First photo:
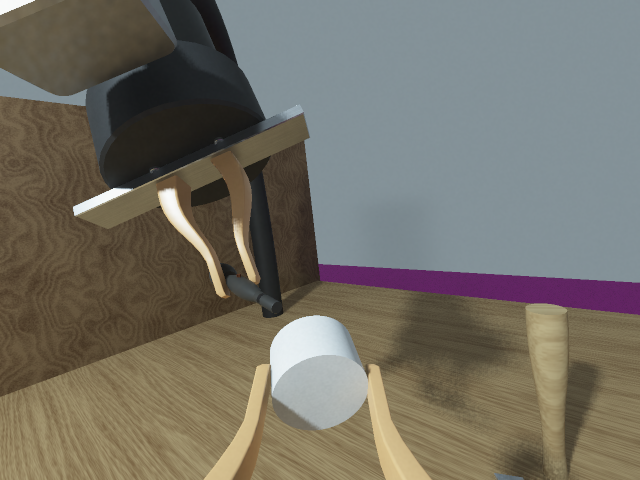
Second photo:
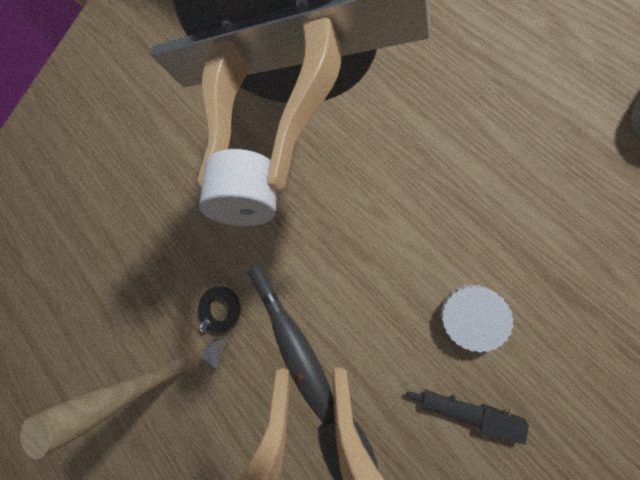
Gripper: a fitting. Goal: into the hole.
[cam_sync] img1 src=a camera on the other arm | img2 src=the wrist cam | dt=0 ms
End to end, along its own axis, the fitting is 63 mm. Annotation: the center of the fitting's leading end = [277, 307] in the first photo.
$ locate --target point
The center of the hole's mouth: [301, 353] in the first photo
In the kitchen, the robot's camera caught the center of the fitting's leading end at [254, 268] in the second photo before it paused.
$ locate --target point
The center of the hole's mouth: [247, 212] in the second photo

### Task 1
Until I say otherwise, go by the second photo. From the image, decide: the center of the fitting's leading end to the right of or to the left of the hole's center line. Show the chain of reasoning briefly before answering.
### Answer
Tip at [254, 268], hole at [247, 212]
Gap along the axis ≈ 21.2 mm
Pushed straight in, it lands at [258, 205]
Its miss has a component of 10.4 px to the right
Scale that way ≈ 3.04 px/mm
Offset = 10.4 / 3.04 = 3.4 mm
=> Right

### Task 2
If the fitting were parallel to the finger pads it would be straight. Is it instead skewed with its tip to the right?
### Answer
No

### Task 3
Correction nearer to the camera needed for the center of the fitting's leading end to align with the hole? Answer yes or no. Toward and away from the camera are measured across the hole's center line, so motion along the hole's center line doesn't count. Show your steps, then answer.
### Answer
The second photo: tip at [254, 268], hole at [247, 212]
The first photo: tip at [277, 307], hole at [301, 353]
Let g be the gap along the axis, d the offset away from the second photo's camera, and s the offset to the right in the second photo
s ≈ 3.4 mm
In the second photo it looks 16.9 mm out along the axis: 0.91 g + 0.4 d - 0.01 s = 16.9
In the first photo it looks 17.0 mm out along the axis: 0.67 g - 0.66 d - 0.34 s = 17.0
Solving: g = 21.2 mm, d = -6.0 mm
=> No
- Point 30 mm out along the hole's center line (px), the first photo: [291, 300]
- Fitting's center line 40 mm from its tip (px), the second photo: [319, 396]
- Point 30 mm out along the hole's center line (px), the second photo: [240, 300]
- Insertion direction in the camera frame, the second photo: [0.00, -0.93, 0.36]
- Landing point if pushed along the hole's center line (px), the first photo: [280, 347]
